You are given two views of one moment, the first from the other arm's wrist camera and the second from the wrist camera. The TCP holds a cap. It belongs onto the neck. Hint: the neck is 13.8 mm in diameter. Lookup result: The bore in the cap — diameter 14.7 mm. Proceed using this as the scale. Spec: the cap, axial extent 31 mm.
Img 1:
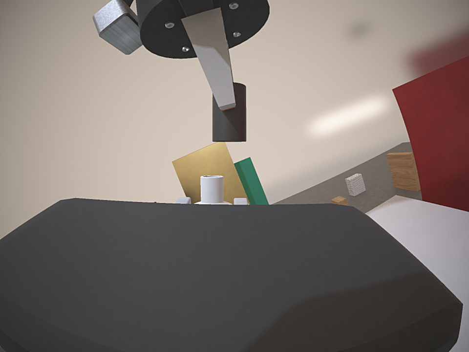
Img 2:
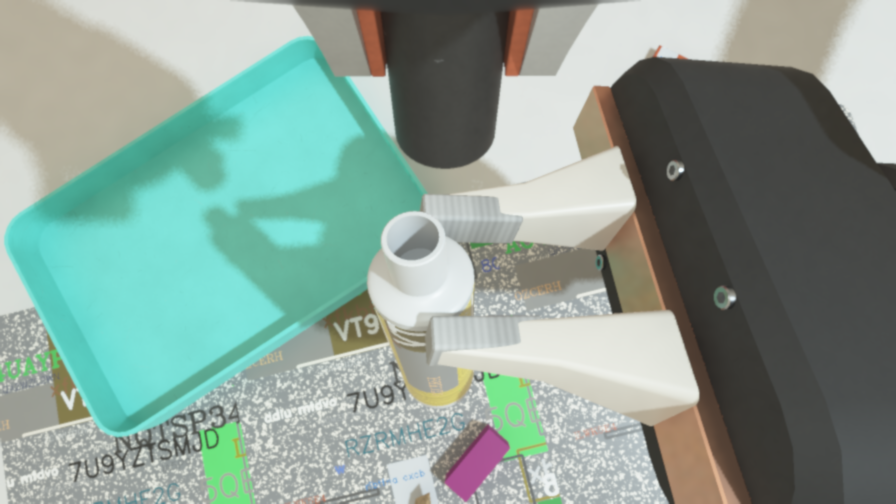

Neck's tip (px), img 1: (211, 176)
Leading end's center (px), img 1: (229, 141)
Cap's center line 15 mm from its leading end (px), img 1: (229, 114)
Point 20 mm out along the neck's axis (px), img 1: (211, 142)
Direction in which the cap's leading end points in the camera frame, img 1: [0.00, 0.99, 0.13]
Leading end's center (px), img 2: (445, 130)
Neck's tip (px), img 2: (412, 237)
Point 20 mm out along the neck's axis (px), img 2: (401, 178)
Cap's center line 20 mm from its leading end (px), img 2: (445, 40)
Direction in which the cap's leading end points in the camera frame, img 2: [0.01, 0.50, 0.87]
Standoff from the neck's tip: 20.0 mm
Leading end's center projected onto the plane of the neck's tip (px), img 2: (449, 193)
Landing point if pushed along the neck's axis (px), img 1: (229, 177)

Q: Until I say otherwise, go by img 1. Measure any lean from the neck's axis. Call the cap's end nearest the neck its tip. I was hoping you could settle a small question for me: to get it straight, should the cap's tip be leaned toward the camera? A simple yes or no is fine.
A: Yes

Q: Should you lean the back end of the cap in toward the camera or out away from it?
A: away

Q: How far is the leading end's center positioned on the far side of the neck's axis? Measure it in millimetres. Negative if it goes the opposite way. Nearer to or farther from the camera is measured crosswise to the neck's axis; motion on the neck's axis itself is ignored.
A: -9.1

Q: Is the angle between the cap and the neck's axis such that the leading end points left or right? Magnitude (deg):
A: 0 degrees
